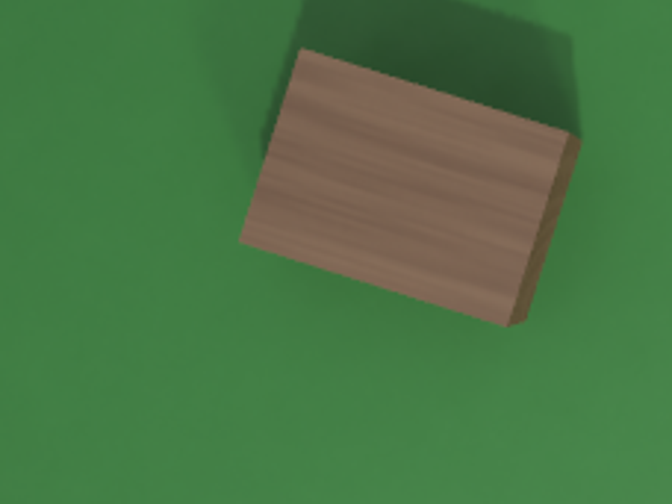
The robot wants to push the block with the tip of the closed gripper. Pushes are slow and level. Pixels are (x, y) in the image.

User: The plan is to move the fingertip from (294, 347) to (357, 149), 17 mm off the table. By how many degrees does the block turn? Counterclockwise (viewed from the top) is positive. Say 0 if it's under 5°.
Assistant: -35
